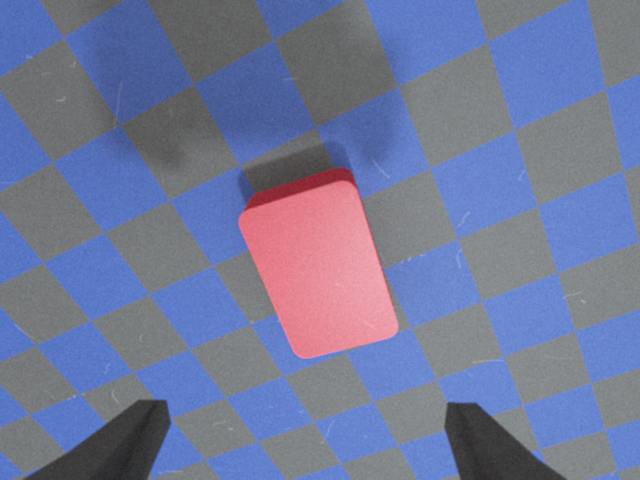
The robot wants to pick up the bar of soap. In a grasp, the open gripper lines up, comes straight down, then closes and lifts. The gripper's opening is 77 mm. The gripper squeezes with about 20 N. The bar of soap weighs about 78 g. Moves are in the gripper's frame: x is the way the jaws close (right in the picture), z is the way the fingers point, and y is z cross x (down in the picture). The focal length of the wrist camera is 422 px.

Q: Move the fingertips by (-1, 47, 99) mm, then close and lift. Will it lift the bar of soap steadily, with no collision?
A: No
